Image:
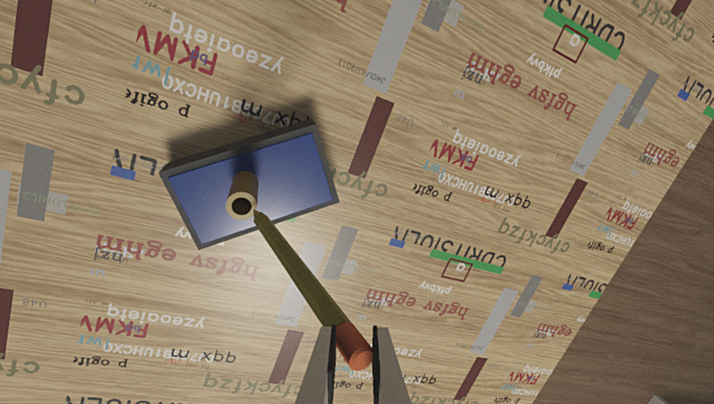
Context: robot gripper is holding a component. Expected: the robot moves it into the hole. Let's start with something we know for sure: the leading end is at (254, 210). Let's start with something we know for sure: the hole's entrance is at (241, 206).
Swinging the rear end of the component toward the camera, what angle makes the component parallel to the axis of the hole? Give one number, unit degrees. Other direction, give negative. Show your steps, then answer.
Leading end at (254, 210)
50 mm back along its center line: (274, 238)
If it were straight, that would be at (251, 244)
The difference has a component of 6.2 px toward the camera
At about 1.66 px/mm, that's 6.2 / 1.66 = 3.7 mm
Its rear end leans asin(3.7 / 50) = 4° that way, so its leading end points away from the camera
Final answer: -4
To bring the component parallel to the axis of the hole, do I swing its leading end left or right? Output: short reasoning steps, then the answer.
Leading end at (254, 210)
50 mm back along its center line: (274, 238)
If it were straight, that would be at (251, 244)
The difference has a component of 22.7 px right
At about 1.89 px/mm, that's 22.7 / 1.89 = 12.0 mm
Its rear end leans asin(12.0 / 50) = 14° that way, so its leading end points left
Final answer: Right
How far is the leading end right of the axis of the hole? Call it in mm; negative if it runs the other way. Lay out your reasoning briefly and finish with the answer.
Leading end at (254, 210), hole at (241, 206)
Gap along the axis ≈ 2.3 mm
Pushed straight in, it lands at (254, 208)
Its miss has a component of 12.7 px right
Scale that way ≈ 1.56 px/mm
Offset = 12.7 / 1.56 = 8.1 mm
Final answer: 8.1
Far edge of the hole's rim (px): (240, 215)
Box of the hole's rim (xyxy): [231, 197, 251, 215]
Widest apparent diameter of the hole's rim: 20 px
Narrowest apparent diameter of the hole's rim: 18 px
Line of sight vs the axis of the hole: 21°
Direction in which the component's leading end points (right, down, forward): [-0.47, -0.29, 0.83]
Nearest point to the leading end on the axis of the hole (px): (241, 207)
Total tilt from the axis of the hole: 15°
